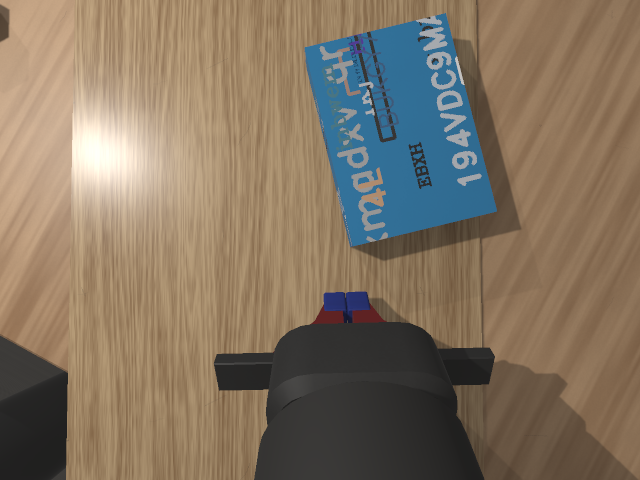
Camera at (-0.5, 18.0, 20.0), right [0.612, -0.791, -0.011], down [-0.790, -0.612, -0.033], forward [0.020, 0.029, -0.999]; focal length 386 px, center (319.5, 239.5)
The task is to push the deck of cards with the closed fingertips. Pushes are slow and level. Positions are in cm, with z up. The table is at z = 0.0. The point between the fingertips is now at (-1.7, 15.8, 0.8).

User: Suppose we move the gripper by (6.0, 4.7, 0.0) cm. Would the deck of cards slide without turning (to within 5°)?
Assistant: No

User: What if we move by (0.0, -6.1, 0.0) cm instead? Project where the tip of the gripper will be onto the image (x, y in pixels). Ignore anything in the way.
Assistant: (444, 376)

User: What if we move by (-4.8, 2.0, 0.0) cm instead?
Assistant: (253, 351)

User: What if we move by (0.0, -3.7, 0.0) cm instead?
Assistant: (405, 346)
